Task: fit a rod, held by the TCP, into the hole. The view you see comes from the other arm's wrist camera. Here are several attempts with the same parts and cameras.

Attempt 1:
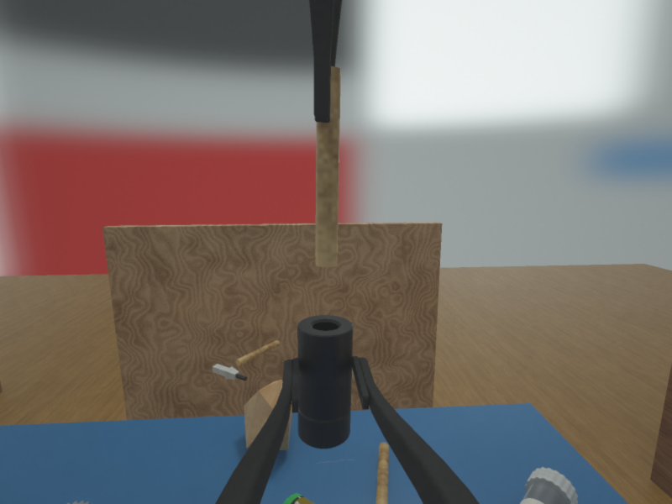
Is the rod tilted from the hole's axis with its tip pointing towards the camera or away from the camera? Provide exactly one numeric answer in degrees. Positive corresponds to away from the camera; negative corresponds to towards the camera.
0

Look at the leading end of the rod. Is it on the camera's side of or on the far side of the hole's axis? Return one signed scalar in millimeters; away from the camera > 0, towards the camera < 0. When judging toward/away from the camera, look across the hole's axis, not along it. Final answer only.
0.0

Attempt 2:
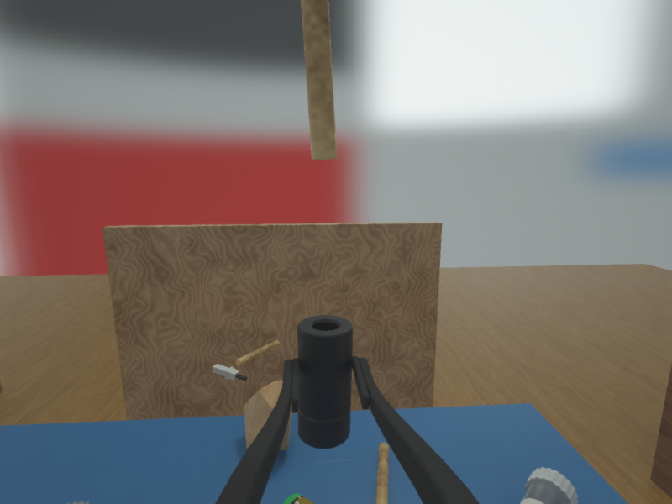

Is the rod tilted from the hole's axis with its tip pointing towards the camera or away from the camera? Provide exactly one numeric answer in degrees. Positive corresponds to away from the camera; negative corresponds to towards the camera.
0

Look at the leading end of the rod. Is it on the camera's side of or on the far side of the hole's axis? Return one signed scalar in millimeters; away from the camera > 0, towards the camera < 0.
-12.4
